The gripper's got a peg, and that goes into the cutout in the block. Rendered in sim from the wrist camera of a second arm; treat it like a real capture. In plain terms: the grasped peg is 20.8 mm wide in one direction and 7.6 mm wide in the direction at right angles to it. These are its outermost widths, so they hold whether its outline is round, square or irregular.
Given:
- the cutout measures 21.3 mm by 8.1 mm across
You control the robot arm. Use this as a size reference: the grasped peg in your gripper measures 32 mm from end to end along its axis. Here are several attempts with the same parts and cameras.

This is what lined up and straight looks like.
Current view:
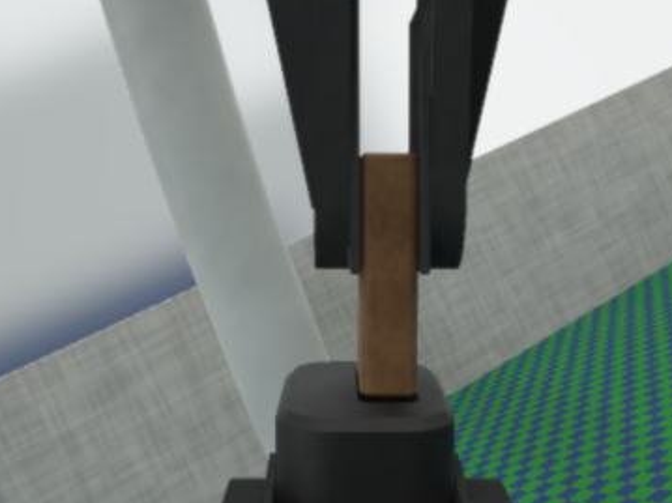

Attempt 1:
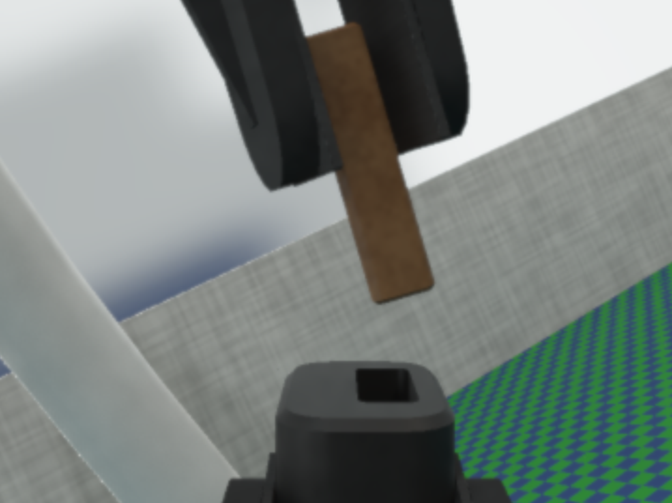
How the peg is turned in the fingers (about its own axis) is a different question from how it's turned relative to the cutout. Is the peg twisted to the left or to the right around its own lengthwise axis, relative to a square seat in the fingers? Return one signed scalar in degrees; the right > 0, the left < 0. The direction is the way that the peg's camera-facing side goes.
-17
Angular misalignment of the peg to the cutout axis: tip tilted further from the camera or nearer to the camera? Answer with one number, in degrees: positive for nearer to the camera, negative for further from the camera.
0
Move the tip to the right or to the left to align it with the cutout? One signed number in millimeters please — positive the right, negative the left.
-2.0
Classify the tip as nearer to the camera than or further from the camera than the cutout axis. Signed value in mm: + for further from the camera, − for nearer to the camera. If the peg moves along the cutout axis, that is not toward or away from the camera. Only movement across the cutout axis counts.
-13.6
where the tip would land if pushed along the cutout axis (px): (400, 408)

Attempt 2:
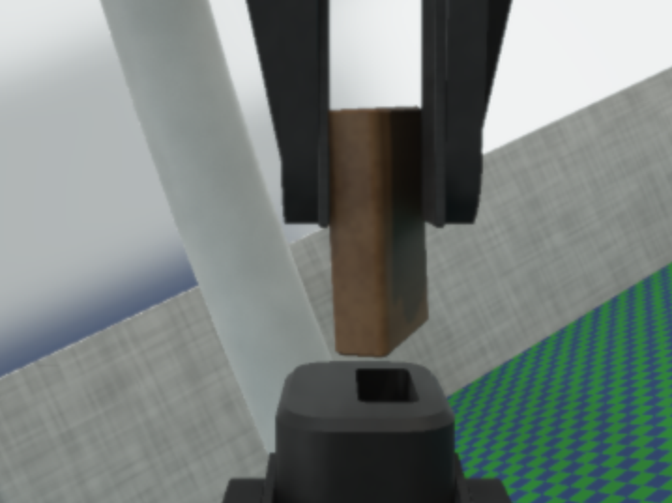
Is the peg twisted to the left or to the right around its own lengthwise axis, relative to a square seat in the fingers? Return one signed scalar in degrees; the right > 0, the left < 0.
-21
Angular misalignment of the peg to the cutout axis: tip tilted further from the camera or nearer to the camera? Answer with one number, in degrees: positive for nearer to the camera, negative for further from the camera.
-5
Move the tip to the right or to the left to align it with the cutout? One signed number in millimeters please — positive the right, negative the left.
0.1
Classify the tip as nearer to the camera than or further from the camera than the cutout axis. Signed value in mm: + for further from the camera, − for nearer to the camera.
-1.9
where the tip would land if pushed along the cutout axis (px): (384, 387)

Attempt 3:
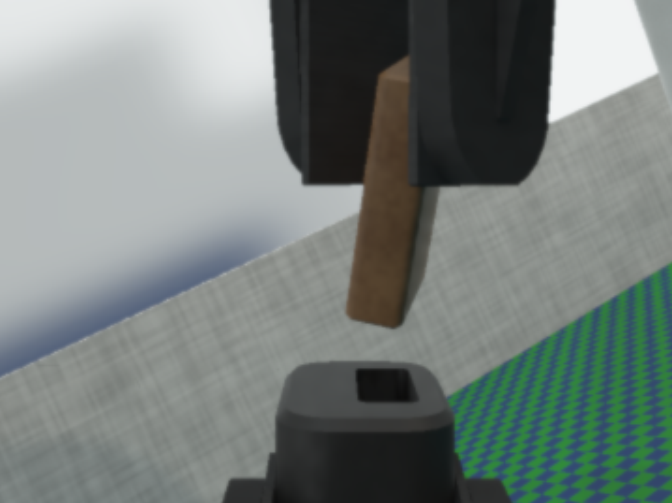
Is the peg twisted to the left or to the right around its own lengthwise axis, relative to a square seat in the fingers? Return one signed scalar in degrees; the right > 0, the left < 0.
30
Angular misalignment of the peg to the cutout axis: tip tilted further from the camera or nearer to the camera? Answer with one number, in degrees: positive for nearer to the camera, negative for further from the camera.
-16
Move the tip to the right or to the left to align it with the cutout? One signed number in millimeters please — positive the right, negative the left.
-0.2
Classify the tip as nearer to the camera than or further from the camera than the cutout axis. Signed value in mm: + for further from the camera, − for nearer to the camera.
-3.2
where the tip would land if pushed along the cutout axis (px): (386, 389)

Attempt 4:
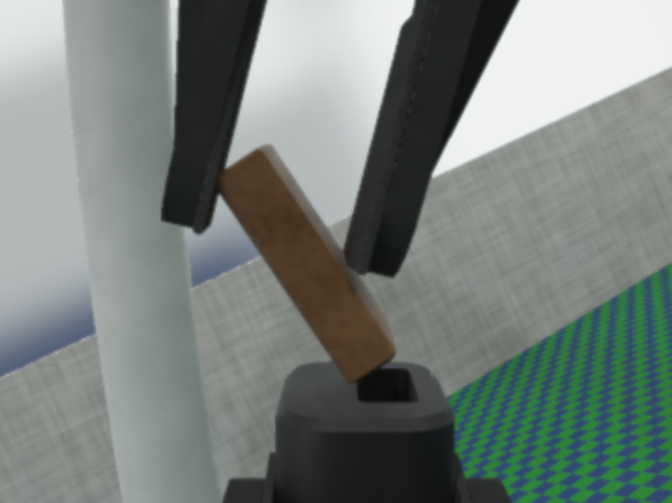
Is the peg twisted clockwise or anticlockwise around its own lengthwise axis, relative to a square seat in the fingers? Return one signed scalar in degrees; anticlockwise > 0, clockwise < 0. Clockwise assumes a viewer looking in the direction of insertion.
-6
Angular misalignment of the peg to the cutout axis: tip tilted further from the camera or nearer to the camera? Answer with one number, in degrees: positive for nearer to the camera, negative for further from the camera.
-6
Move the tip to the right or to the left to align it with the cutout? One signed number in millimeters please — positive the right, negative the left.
2.0
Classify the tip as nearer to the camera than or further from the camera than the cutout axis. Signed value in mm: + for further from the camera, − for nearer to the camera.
-2.7
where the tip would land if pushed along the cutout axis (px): (370, 388)

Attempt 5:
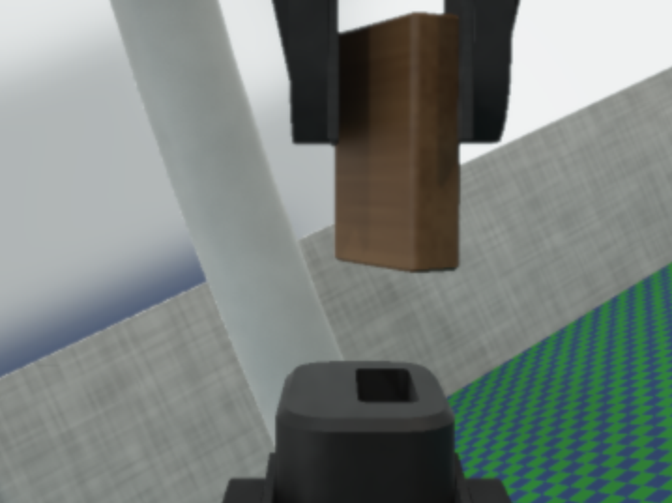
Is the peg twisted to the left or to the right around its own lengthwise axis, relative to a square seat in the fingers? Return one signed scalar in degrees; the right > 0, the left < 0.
30
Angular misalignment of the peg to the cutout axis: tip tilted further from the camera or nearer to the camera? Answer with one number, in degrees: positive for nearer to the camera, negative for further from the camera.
0
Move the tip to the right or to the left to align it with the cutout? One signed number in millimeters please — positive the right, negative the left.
-1.1
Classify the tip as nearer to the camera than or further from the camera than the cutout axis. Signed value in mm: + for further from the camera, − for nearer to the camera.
-6.4
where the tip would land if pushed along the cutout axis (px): (393, 394)

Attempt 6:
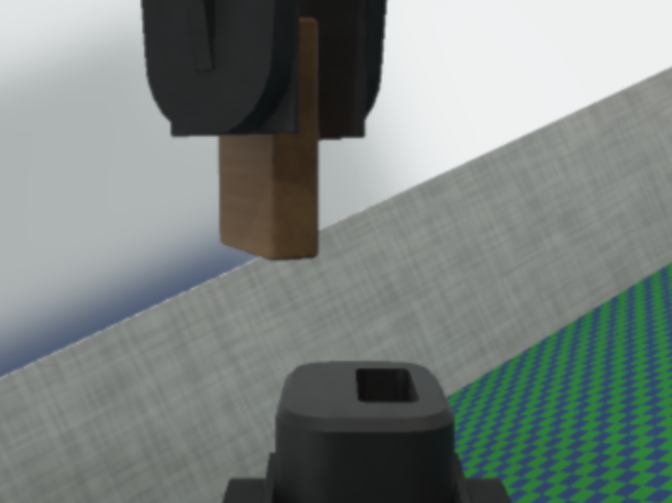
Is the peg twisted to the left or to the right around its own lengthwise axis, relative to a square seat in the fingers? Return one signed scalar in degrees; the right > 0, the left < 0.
-30
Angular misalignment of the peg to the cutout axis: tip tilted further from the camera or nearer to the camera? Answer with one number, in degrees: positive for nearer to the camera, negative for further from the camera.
-3
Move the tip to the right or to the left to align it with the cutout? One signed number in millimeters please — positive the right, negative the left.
16.8
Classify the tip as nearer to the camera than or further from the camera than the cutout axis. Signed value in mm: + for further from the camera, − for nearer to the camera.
2.5
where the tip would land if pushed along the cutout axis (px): (267, 380)

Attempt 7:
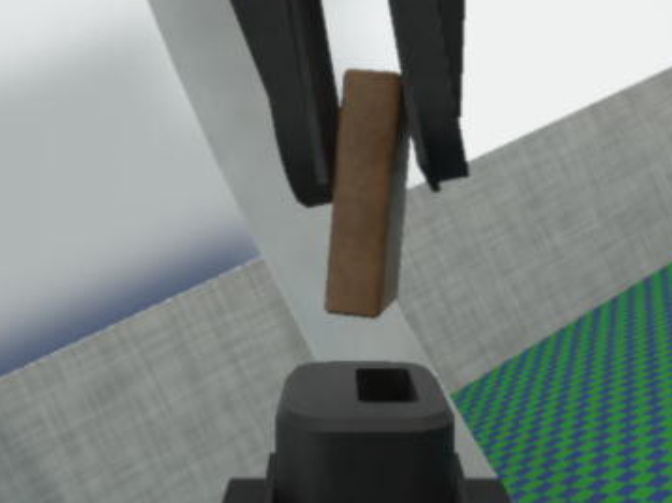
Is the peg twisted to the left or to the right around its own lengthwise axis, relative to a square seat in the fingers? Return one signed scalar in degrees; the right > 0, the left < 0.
-1
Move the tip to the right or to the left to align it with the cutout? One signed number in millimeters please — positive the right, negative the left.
3.1
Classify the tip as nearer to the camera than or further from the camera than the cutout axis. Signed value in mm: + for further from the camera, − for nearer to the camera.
-0.9
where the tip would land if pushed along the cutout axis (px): (362, 385)
